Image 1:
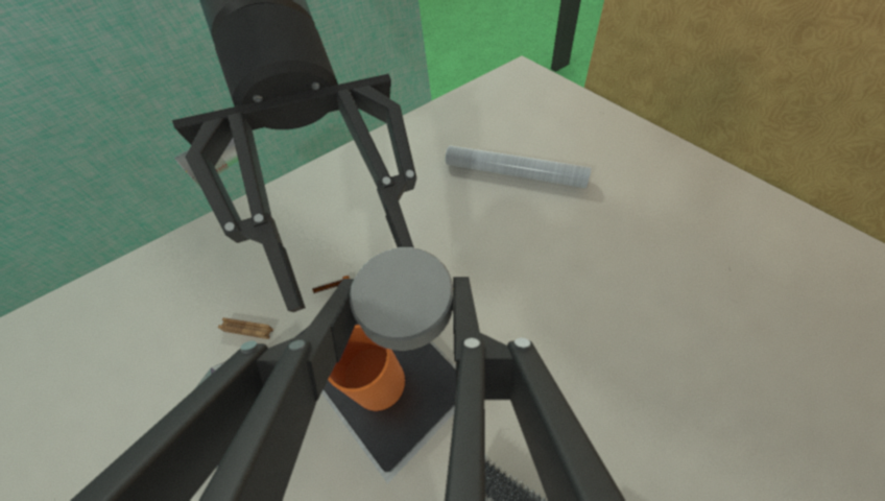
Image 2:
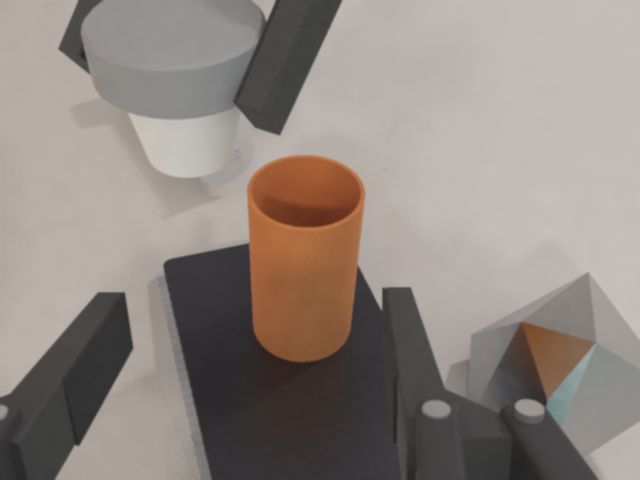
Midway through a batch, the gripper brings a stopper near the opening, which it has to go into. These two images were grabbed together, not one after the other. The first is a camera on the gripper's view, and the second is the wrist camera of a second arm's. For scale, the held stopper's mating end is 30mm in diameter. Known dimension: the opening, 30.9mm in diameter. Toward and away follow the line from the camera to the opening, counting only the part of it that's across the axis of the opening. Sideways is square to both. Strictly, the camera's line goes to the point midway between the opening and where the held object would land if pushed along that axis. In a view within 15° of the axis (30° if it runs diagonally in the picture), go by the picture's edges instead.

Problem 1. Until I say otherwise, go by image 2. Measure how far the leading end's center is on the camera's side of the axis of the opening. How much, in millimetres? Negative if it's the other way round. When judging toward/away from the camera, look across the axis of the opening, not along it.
-4
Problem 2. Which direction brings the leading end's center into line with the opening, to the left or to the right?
right
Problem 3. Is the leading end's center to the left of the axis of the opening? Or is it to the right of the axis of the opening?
left
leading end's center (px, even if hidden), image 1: (411, 323)
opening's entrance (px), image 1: (356, 356)
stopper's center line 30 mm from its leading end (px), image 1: (403, 297)
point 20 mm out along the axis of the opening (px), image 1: (345, 344)
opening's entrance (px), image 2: (306, 190)
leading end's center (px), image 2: (191, 150)
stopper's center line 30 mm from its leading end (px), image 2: (178, 49)
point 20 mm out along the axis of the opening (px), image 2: (308, 131)
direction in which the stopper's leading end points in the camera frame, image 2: [-0.03, 0.71, 0.71]
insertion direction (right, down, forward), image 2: [-0.04, 0.72, 0.69]
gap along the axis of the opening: 12 mm
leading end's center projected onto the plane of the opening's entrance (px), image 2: (195, 184)
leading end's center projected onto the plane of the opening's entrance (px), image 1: (414, 332)
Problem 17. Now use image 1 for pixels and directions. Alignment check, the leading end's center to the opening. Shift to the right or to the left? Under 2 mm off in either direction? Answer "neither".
left
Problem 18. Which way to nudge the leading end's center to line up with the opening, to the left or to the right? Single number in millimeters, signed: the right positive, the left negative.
-31
